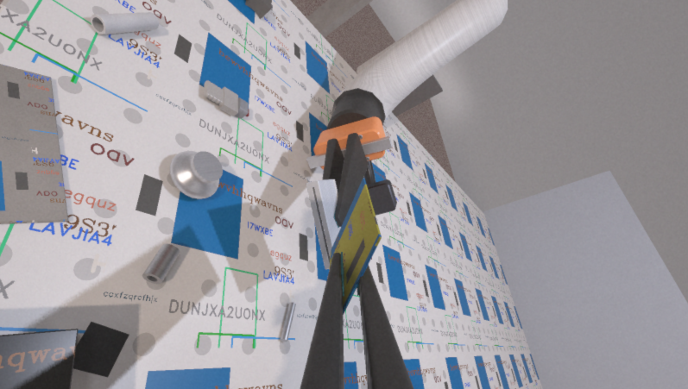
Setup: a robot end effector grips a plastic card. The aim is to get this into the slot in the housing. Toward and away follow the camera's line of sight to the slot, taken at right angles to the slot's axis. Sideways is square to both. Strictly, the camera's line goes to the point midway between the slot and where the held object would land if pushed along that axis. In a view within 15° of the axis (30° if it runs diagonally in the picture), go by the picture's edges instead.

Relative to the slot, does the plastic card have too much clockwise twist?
Yes.
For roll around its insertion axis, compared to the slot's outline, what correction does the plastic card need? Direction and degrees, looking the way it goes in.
Counterclockwise 37°
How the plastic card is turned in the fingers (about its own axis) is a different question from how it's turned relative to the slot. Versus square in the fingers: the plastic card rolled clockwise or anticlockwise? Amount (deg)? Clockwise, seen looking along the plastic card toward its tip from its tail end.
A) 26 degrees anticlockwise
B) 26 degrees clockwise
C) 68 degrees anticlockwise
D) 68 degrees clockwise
B
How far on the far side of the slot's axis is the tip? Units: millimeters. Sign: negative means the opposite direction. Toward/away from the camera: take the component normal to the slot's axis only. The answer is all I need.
-24
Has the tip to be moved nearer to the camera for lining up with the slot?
No
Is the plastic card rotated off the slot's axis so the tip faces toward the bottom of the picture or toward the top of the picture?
Up
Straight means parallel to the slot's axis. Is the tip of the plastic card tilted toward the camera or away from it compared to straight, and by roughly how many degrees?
Away from the camera, 8°
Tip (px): (346, 215)
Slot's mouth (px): (321, 225)
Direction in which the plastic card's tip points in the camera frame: [0.00, -0.31, 0.95]
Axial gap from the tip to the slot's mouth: 13 mm
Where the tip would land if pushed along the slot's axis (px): (351, 213)
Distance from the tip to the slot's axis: 24 mm
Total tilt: 21 degrees
